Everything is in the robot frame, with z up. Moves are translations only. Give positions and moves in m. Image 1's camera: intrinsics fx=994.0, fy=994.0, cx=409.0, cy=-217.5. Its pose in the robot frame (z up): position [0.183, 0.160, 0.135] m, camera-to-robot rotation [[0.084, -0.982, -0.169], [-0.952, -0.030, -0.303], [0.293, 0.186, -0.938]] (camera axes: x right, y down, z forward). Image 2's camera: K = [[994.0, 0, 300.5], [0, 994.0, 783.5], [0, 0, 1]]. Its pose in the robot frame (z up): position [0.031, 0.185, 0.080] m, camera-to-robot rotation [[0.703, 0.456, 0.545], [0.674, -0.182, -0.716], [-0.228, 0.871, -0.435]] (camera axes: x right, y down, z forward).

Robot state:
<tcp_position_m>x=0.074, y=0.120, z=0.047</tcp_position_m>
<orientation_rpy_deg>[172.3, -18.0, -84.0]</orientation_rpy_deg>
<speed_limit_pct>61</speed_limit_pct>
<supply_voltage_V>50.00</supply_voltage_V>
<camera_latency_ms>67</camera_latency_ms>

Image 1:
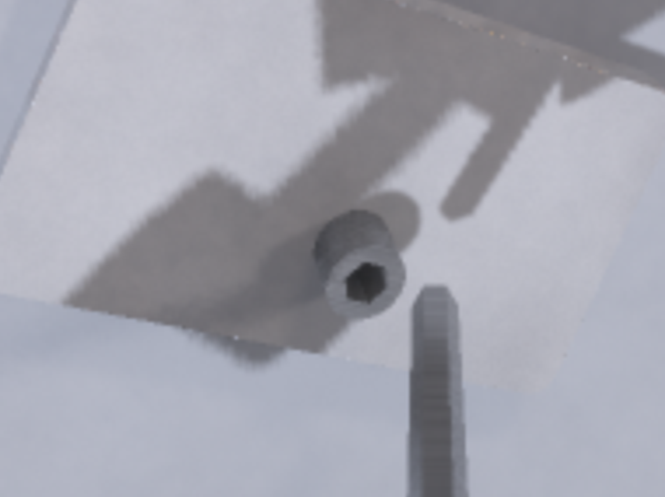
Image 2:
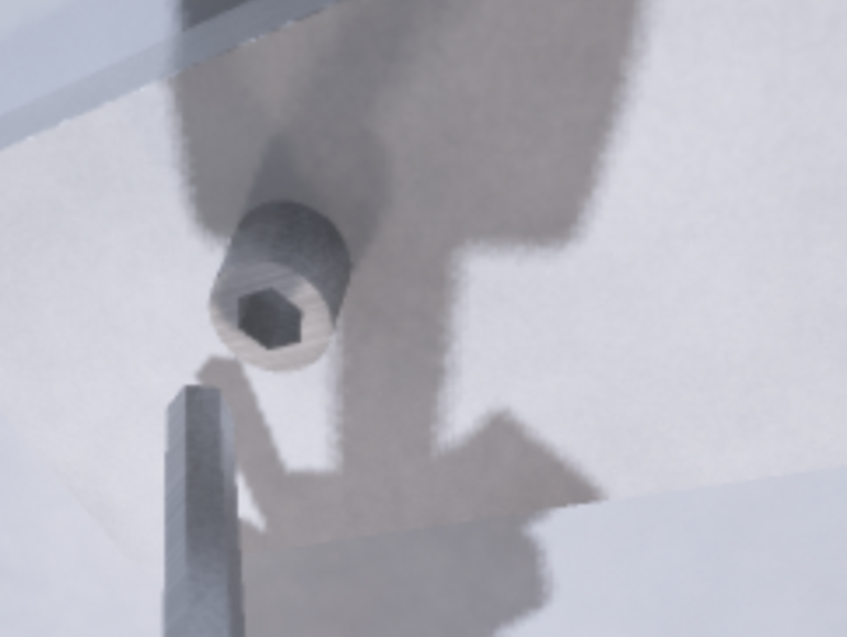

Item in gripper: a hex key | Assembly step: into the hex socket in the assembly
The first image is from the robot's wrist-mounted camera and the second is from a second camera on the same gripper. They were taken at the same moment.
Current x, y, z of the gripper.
x=0.074, y=0.120, z=0.047

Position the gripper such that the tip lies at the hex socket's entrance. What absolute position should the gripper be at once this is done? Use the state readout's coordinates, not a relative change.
x=0.074, y=0.130, z=0.039
